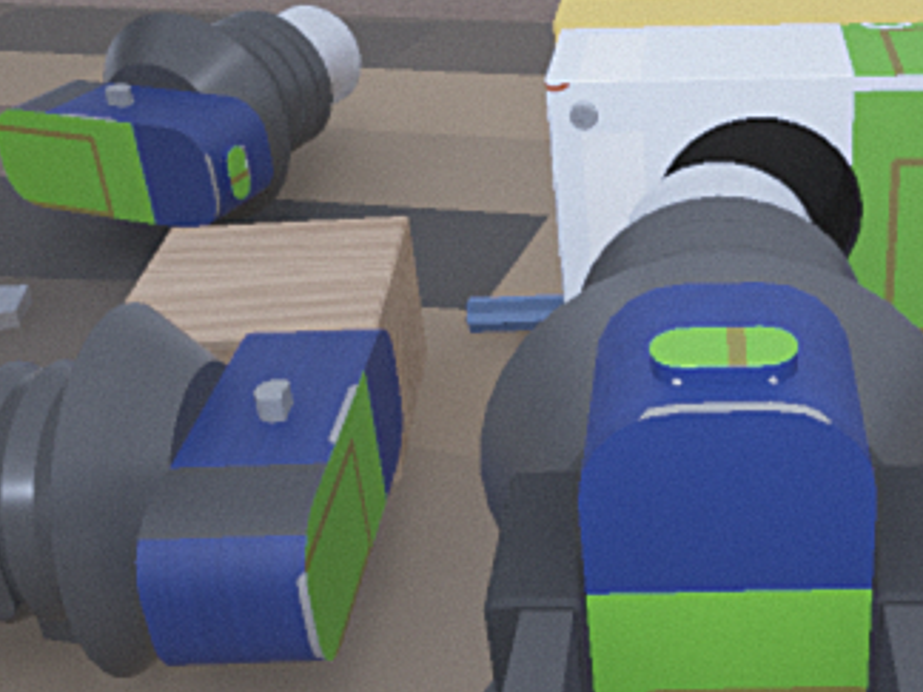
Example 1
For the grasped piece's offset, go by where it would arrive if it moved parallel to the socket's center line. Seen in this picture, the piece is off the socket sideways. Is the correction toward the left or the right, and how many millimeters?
Toward the right, 6.3 mm
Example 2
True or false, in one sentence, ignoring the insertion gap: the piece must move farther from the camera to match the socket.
True, it must move farther from the camera.
